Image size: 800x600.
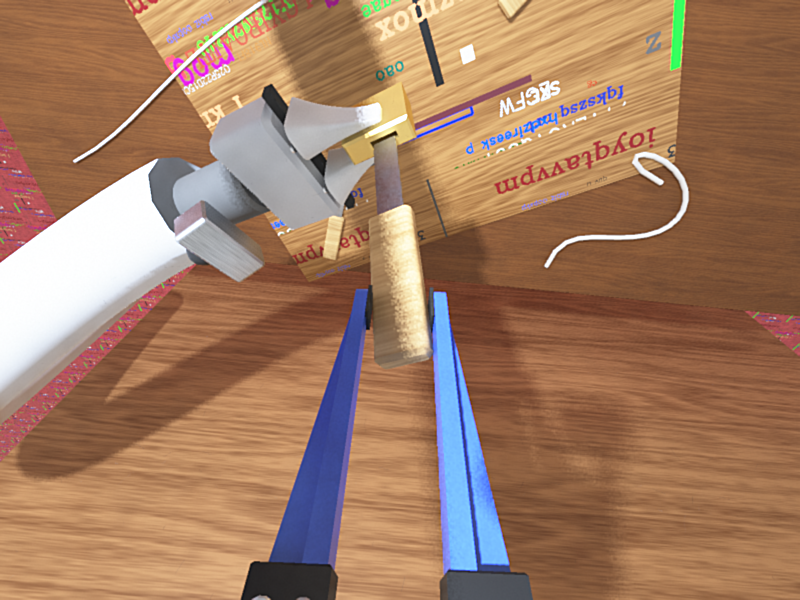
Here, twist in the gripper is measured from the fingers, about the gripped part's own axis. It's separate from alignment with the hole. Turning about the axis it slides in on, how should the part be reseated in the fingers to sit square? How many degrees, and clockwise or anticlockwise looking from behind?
25 degrees clockwise

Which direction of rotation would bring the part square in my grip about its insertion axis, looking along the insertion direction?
Clockwise

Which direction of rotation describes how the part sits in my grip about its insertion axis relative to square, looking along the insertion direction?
Counterclockwise
